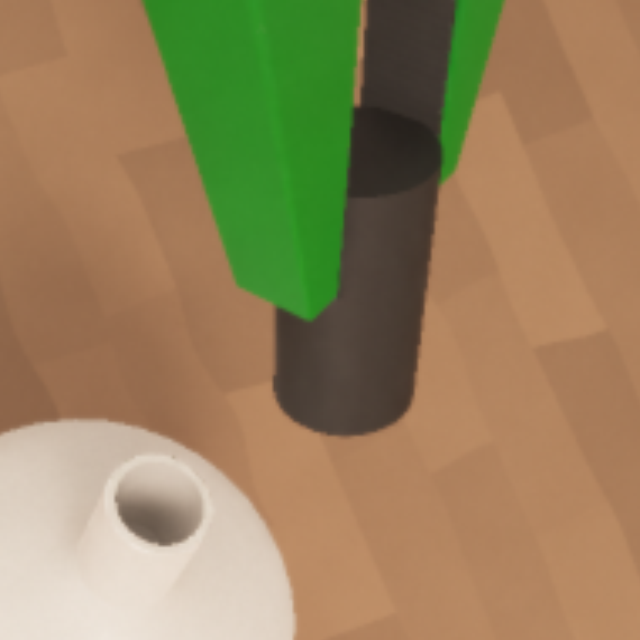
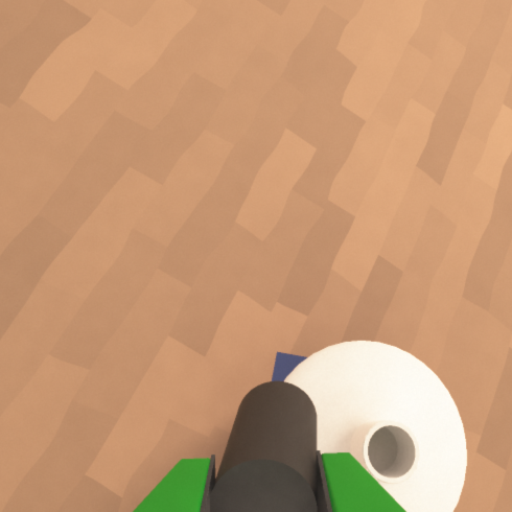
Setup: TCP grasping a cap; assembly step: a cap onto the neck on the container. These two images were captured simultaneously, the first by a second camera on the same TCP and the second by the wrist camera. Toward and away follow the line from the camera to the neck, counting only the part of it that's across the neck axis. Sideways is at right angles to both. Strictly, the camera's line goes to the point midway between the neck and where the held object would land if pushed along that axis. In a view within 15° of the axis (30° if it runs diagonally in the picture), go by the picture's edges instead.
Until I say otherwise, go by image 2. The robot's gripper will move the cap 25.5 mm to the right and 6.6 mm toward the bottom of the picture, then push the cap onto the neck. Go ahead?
Not yet. Tilt the cap's tail end 4° to the right and 26° toward the top of the picture, pivoting on its leading end. Then make that move, and push it straight on.
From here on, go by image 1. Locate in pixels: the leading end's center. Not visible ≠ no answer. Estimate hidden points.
(343, 390)
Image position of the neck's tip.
(160, 503)
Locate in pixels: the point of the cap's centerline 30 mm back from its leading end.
(358, 160)
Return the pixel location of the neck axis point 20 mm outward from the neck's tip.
(205, 423)
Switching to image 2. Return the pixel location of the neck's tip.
(391, 451)
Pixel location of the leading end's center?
(277, 419)
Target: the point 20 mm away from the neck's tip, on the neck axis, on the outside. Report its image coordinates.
(414, 456)
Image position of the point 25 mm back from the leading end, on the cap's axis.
(266, 488)
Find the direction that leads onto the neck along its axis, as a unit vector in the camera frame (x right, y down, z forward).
[-0.08, 0.36, 0.93]
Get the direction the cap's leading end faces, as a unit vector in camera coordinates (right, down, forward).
[0.00, -0.09, 1.00]
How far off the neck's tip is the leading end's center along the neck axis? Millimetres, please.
5.6 mm
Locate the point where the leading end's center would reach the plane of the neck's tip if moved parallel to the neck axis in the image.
(276, 419)
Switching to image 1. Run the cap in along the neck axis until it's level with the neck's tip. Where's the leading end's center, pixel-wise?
(327, 412)
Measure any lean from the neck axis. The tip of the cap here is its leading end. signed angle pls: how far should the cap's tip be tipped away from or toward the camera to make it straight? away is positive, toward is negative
+10°
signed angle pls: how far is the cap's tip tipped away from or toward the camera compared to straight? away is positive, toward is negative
-10°
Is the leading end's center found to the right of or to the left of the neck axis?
Right
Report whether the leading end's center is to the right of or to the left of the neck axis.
Right
